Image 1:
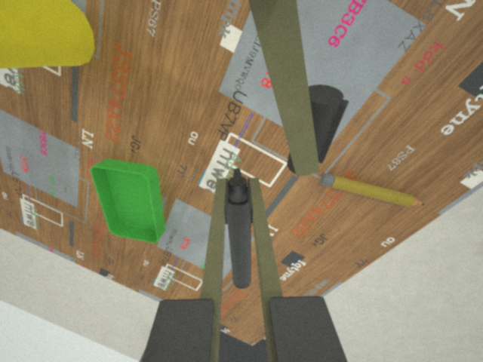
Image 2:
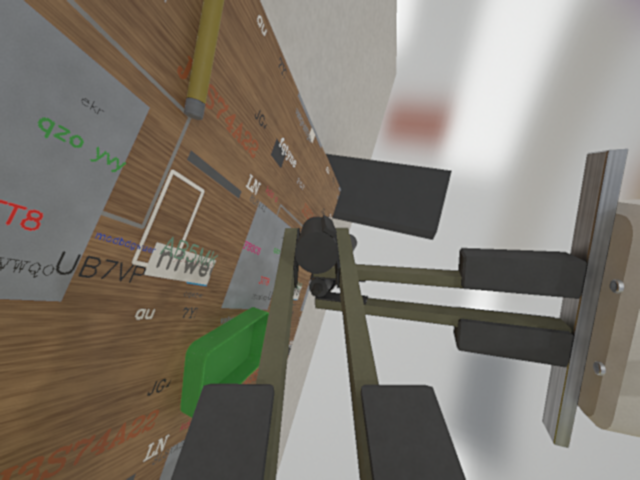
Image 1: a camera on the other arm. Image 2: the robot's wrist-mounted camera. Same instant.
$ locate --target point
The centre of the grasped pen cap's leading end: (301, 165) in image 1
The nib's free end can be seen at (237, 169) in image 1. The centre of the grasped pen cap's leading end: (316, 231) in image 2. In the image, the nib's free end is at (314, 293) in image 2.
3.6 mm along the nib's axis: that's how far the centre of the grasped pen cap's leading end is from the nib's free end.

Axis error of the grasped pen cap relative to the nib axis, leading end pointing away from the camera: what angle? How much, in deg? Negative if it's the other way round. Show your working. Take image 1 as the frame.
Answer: If it were straight, the grasped pen cap would be seen about 60° from end-on
It's seen about 45° from end-on
Its tail end leans 60 - 45 = 15° nearer to the camera, so its leading end points further from the camera
Answer: 15
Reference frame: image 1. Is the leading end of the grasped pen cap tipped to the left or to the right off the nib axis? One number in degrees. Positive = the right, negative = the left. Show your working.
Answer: Leading end at (301, 165)
30 mm back along its center line: (315, 117)
If it were straight, that would be at (310, 109)
The difference has a component of 3.2 px to the right
At about 2.35 px/mm, that's 3.2 / 2.35 = 1.4 mm
Its tail end leans asin(1.4 / 30) = 3° that way, so its leading end points to the left
Answer: -3
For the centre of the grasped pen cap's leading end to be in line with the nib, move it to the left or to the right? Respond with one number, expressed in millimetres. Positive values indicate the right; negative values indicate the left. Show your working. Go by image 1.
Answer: Leading end at (301, 165), nib at (237, 169)
Gap along the axis ≈ 3.6 mm
Pushed straight on, it lands at (300, 171)
Its miss has a component of 62.9 px to the right
Scale that way ≈ 1.79 px/mm
Offset = 62.9 / 1.79 = 35.1 mm
Answer: -35.1
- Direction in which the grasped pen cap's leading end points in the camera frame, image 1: [0.04, 0.62, 0.78]
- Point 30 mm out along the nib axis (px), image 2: (295, 321)
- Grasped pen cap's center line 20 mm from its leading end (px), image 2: (316, 240)
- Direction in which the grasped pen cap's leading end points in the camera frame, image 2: [0.02, -0.23, 0.97]
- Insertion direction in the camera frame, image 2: [0.28, -0.23, 0.93]
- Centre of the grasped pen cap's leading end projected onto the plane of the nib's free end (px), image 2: (318, 230)
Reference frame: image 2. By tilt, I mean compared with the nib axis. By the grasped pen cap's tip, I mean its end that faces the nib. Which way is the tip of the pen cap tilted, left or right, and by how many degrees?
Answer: Left, 15 degrees
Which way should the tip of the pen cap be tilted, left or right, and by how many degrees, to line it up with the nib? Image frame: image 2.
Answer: Right, 15 degrees
